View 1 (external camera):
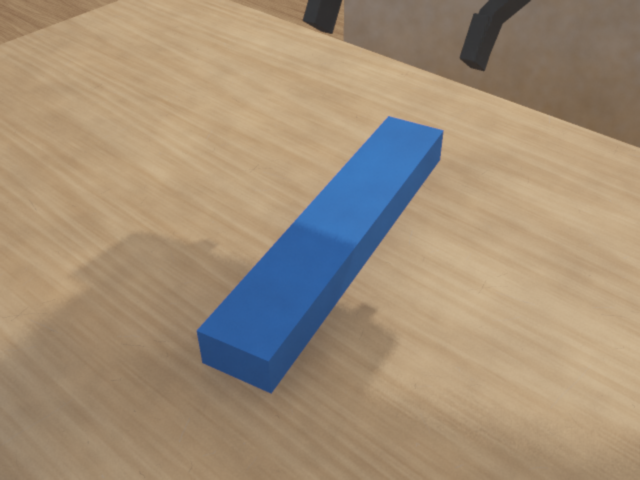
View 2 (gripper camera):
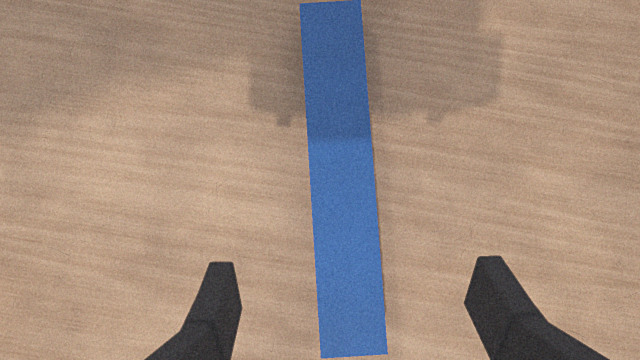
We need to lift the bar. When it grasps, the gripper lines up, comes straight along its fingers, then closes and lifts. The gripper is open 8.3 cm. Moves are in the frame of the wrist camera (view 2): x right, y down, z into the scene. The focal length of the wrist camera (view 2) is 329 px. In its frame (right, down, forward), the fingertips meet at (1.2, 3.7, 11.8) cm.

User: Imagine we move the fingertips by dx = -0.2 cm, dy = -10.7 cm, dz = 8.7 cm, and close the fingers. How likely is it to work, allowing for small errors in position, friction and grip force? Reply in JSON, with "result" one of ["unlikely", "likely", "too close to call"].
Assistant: {"result": "too close to call"}

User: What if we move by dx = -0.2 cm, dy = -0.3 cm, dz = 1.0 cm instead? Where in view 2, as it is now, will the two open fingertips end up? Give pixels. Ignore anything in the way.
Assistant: (239, 270) and (452, 265)

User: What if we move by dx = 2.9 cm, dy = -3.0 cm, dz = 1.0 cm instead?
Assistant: (318, 200) and (531, 196)
